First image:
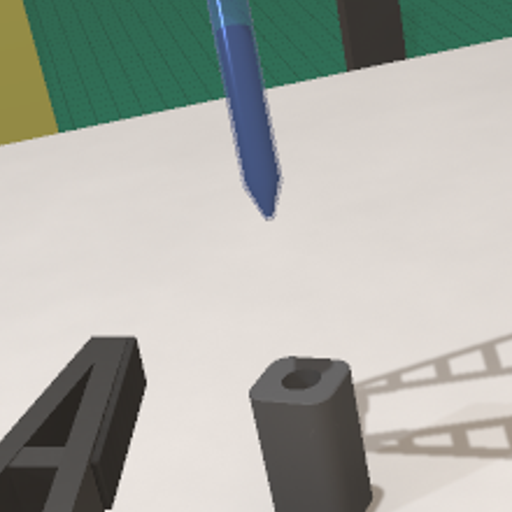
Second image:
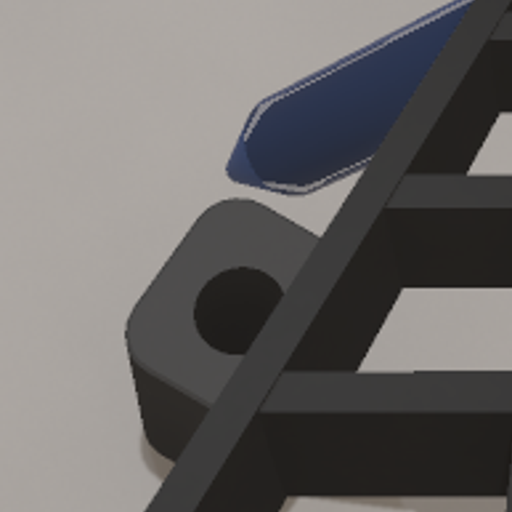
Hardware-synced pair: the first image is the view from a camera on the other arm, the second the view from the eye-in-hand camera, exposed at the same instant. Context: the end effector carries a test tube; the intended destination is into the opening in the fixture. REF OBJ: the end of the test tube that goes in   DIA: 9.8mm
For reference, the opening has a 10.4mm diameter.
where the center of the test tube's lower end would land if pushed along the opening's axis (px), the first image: (301, 379)
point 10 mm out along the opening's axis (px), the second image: (239, 284)
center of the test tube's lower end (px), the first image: (269, 219)
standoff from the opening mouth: 45.6 mm
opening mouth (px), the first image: (301, 379)
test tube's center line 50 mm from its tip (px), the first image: (231, 18)
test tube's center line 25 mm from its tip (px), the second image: (395, 93)
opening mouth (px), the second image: (240, 310)
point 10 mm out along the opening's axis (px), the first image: (294, 346)
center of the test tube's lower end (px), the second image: (237, 170)
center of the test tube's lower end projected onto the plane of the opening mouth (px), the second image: (239, 310)
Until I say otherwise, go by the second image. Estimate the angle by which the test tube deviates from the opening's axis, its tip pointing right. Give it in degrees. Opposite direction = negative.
-32.8
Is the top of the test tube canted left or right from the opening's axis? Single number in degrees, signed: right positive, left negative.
32.8
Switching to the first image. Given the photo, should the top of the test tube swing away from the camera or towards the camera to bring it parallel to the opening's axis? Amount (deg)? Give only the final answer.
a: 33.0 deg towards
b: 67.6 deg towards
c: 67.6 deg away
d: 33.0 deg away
a
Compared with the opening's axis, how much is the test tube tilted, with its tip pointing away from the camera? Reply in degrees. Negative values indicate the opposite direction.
-33.0
